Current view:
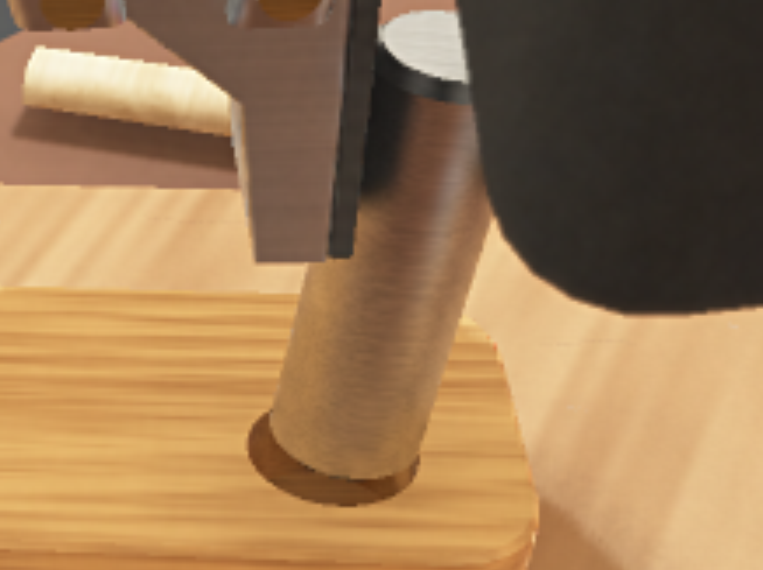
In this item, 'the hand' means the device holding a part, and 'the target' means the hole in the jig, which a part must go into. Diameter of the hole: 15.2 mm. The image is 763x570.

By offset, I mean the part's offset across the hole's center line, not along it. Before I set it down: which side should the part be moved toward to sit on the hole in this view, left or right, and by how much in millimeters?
Left, 0.6 millimeters

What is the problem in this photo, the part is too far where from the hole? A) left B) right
B

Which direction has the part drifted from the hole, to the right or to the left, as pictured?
It has drifted to the right.

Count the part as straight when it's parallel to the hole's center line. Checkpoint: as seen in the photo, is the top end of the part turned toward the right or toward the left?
right

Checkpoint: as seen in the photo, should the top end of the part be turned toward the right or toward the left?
left
